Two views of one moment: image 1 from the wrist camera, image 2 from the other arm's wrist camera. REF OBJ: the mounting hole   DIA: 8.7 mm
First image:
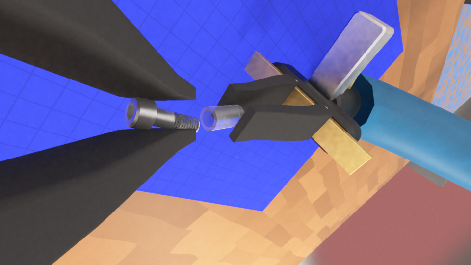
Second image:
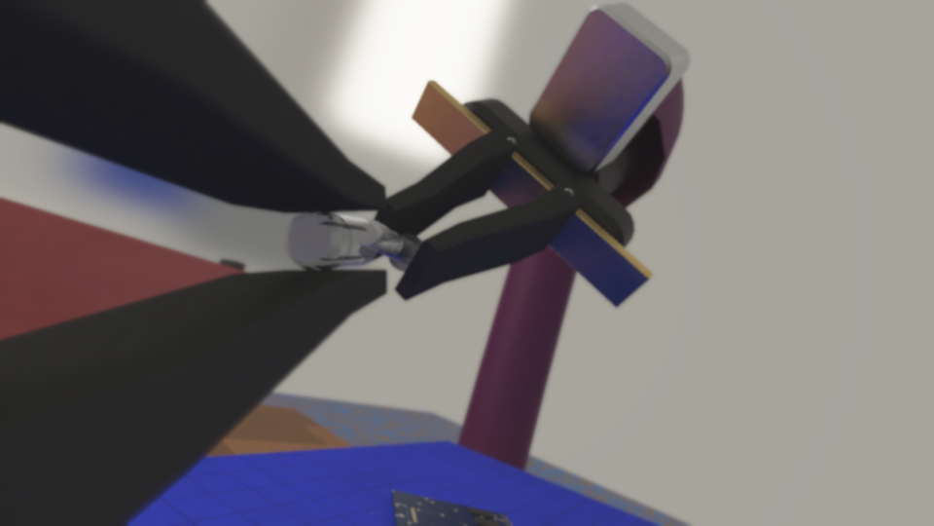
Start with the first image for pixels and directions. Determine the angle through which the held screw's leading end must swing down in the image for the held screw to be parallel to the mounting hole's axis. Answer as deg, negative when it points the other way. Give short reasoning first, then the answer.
Leading end at (194, 125)
30 mm back along its center line: (131, 111)
If it were straight, that would be at (132, 134)
The difference has a component of 23.6 px up in the image
At about 2.68 px/mm, that's 23.6 / 2.68 = 8.8 mm
Its back end leans asin(8.8 / 30) = 17° that way, so its leading end points down in the image
So: -17
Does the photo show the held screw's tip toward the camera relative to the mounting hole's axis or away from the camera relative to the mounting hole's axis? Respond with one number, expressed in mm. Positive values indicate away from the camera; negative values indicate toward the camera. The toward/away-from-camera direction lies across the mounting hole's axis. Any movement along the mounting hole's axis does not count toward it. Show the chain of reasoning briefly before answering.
The first image: leading end at (194, 125), mounting hole at (208, 118)
The second image: leading end at (368, 232), mounting hole at (356, 242)
Let g be the gap along the axis, d the offset away from the first image's camera, and s the offset downward in the first image
s ≈ 2.6 mm
In the first image it looks 6.6 mm out along the axis: 0.74 g + 0.68 d - 0.01 s = 6.6
In the second image it looks 3.3 mm out along the axis: 0.38 g - 0.66 d - 0.65 s = 3.3
Solving: g = 10.4 mm, d = -1.6 mm
So: -1.6
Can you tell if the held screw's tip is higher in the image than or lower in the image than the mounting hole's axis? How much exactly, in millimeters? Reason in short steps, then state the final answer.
Leading end at (194, 125), mounting hole at (208, 118)
Gap along the axis ≈ 10.3 mm
Pushed straight in, it lands at (210, 123)
Its miss has a component of 5.1 px down in the image
Scale that way ≈ 1.98 px/mm
Offset = 5.1 / 1.98 = 2.6 mm
So: Lower, 2.6 mm
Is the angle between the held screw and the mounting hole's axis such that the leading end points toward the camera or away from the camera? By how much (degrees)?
Toward, 1°
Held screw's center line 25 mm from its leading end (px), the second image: (408, 253)
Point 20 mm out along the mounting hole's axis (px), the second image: (382, 243)
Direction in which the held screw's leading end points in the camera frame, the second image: [-0.32, -0.21, -0.92]
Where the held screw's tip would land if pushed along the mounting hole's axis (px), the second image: (353, 231)
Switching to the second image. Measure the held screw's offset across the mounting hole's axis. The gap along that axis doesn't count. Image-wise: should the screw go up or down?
Down
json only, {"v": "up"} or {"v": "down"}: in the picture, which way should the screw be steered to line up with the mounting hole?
{"v": "down"}
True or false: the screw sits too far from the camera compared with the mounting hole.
True
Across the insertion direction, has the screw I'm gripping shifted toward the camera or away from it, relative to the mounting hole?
It has shifted away from the camera.
